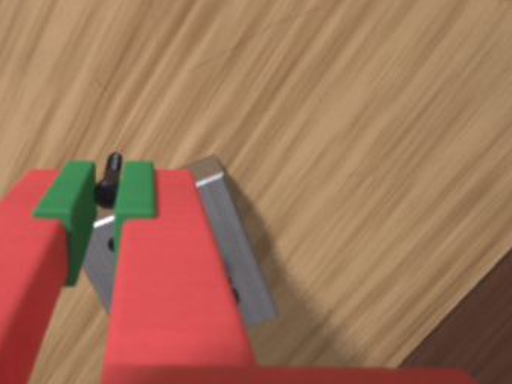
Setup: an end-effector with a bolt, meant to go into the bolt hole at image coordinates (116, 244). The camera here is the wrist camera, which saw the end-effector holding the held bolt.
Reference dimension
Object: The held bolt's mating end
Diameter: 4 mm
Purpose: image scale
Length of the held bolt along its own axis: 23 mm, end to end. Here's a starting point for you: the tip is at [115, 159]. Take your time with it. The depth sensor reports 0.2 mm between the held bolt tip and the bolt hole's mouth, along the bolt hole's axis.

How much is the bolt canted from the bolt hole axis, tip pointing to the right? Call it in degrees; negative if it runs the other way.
-1
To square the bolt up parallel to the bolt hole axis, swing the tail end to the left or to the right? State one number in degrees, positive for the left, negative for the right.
1
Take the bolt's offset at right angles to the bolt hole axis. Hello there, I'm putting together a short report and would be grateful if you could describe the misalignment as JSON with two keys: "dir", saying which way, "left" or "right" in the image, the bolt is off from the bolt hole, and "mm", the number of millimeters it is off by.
{"dir": "left", "mm": 4}
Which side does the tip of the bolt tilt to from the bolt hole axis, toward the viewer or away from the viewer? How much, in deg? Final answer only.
3° toward
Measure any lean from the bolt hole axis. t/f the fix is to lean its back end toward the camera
true
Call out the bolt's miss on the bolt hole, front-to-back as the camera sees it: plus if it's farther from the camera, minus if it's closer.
-24 mm
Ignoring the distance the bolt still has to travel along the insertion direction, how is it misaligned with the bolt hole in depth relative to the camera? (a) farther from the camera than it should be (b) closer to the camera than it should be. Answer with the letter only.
b
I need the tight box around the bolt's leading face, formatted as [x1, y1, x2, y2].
[107, 152, 123, 167]
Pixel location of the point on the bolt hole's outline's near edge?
[118, 236]
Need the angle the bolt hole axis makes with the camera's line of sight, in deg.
28
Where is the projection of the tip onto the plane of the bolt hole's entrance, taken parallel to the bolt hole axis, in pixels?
[115, 159]
